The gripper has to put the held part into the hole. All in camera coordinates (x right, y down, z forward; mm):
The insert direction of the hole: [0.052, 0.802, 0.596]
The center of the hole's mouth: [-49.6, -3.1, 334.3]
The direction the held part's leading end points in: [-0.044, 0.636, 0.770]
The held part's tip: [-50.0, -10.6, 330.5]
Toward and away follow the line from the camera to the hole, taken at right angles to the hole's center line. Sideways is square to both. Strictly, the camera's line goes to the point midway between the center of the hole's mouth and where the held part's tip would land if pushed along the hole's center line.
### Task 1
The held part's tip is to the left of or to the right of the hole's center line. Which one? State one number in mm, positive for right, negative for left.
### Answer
0.3
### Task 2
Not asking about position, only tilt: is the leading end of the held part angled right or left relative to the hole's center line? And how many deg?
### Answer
left, 2 deg
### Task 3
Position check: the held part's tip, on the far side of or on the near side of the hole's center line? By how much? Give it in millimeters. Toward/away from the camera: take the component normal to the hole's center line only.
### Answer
far side, 1.4 mm
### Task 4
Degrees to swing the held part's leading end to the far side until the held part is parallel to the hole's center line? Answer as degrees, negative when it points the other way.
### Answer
-15
